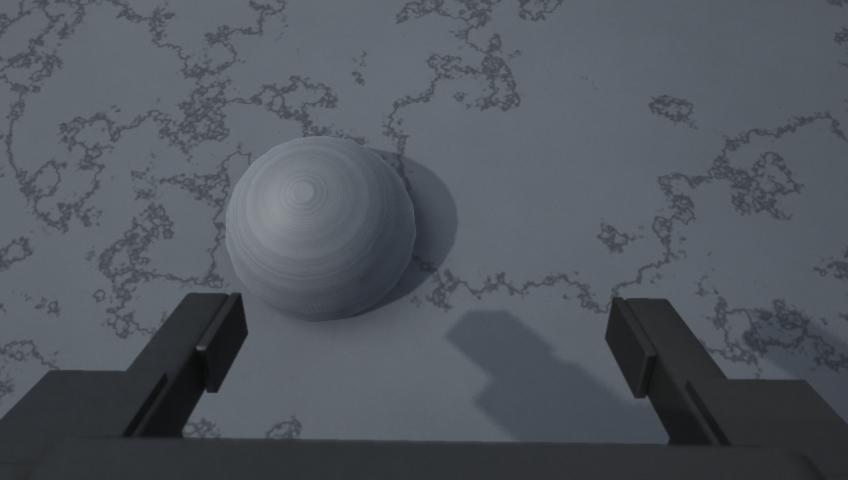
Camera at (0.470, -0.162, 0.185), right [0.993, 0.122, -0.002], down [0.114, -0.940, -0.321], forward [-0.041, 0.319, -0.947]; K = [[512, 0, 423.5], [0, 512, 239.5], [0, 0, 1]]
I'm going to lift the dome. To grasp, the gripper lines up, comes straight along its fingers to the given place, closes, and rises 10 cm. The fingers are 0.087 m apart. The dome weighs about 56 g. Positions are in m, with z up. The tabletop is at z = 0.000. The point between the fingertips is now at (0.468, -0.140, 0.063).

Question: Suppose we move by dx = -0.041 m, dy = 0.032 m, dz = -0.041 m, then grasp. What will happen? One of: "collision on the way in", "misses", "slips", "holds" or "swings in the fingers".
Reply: slips

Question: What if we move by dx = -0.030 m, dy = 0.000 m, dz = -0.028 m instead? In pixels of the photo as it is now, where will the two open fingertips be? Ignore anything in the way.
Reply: (177, 318) and (472, 322)

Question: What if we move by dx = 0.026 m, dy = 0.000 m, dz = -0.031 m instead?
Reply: (367, 343) and (662, 346)

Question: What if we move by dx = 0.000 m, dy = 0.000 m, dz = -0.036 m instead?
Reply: (284, 334) and (568, 338)

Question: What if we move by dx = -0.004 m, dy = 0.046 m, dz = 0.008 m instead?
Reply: (262, 127) and (603, 130)

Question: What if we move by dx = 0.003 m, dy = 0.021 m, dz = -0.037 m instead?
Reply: (307, 271) and (578, 275)

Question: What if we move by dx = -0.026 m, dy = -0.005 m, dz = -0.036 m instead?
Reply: (199, 339) and (483, 343)

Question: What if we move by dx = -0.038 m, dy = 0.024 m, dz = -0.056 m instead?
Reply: (208, 262) and (449, 265)
